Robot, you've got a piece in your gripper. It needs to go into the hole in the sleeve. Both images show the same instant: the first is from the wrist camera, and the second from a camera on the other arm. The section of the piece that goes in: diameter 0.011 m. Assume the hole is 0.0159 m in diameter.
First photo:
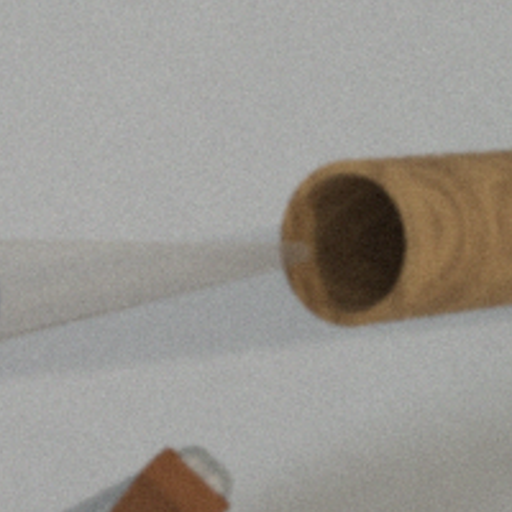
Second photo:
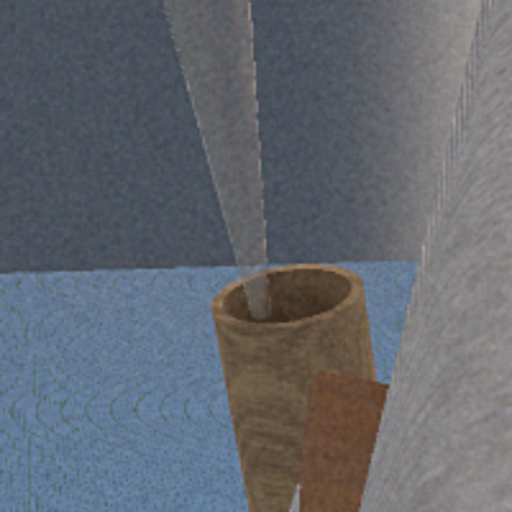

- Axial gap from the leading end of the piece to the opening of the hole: 0.2 mm
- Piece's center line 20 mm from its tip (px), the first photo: (171, 269)
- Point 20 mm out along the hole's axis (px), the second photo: (261, 140)
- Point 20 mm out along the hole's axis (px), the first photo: (214, 257)
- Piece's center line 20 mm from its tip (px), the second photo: (234, 157)
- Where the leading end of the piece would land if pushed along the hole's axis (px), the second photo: (261, 315)
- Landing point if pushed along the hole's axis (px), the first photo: (304, 253)
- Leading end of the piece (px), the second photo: (261, 314)
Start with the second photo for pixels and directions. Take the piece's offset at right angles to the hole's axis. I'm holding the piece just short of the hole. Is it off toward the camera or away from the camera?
It's off toward the camera.
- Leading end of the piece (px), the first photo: (302, 253)
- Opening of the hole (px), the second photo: (287, 295)
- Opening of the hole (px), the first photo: (345, 244)
